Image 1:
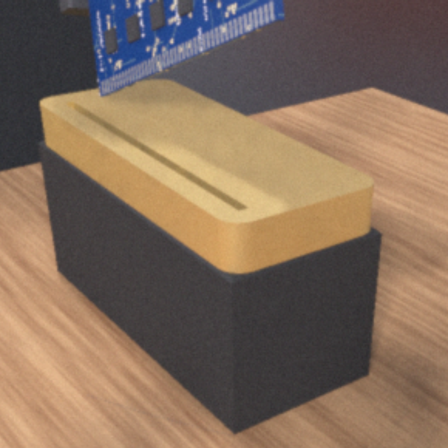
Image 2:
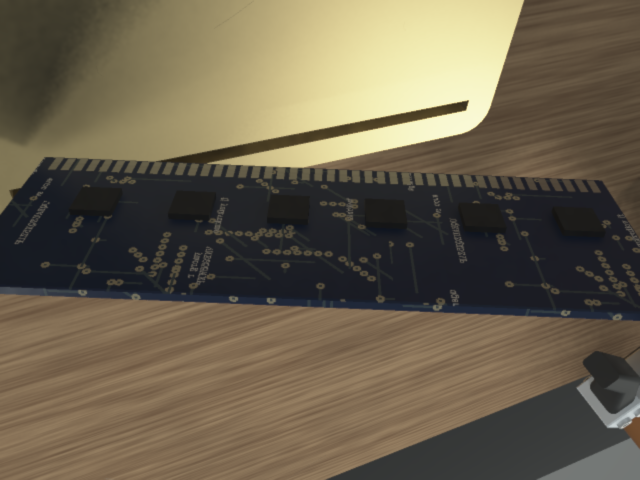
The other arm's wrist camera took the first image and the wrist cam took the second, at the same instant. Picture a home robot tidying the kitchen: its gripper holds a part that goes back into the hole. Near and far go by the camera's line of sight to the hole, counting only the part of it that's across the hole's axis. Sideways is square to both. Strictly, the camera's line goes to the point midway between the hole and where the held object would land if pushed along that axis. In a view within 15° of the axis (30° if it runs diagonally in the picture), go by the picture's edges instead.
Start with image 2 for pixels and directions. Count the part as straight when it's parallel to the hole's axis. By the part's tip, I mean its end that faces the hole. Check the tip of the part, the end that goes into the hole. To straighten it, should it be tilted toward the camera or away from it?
Toward the camera
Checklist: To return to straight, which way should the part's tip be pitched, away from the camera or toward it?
The tip should be pitched 20° toward the camera.
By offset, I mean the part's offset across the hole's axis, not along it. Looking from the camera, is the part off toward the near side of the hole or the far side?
Near side
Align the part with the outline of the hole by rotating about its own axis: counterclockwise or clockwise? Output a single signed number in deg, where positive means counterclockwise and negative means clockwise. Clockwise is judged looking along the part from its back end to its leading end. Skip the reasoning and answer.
0
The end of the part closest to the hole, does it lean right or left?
It leans right.
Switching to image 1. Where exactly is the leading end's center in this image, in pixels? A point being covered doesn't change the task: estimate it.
(176, 65)
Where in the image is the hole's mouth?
(144, 148)
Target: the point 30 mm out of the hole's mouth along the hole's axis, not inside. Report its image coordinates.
(134, 27)
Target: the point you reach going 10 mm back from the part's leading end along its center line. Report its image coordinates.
(172, 23)
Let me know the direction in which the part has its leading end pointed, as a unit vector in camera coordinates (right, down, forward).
[0.09, 0.98, 0.17]
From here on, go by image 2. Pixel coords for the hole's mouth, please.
(266, 145)
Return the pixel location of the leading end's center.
(323, 172)
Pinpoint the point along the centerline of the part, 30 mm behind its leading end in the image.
(317, 297)
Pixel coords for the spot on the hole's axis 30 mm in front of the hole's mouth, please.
(325, 255)
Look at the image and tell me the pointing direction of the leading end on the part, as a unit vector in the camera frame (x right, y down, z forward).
[0.03, -0.61, 0.80]
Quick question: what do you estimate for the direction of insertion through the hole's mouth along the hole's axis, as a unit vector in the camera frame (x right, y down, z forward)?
[-0.38, -0.69, 0.61]
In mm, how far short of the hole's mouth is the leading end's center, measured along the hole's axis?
20 mm
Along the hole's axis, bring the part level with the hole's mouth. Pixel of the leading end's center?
(280, 102)
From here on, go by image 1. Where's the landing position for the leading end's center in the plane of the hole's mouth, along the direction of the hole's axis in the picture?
(181, 145)
